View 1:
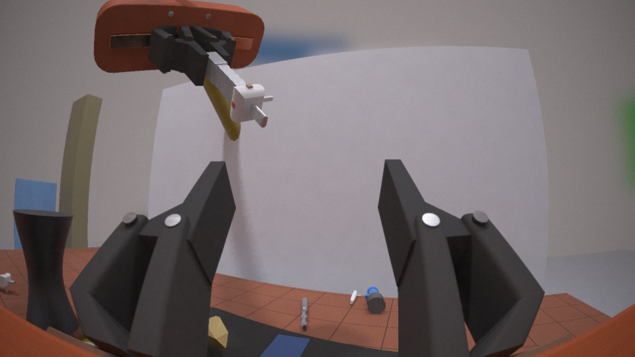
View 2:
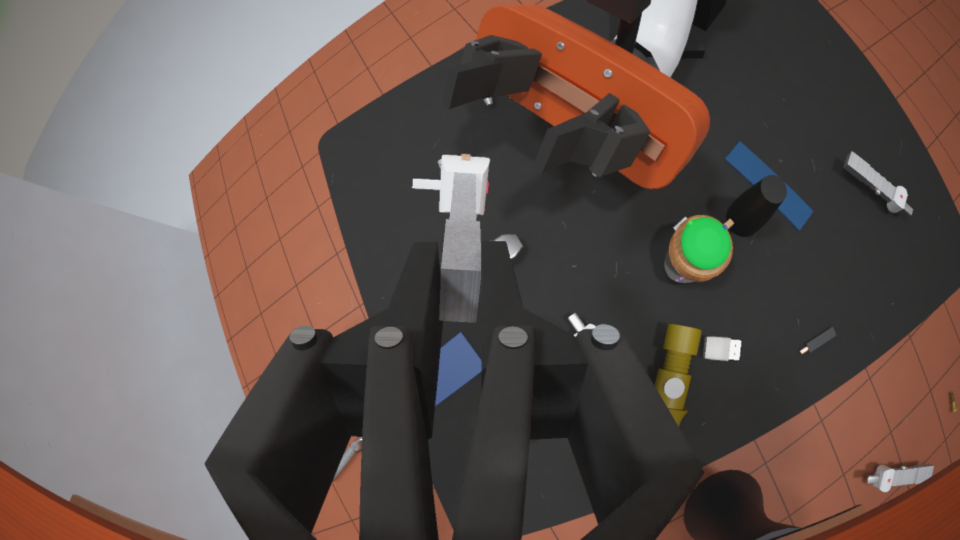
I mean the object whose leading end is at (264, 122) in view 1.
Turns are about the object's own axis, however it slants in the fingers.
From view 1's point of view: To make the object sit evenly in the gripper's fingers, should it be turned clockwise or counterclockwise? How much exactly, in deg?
Clockwise, 6 degrees
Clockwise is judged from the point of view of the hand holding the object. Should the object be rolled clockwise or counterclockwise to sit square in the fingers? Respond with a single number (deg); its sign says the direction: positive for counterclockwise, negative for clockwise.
6
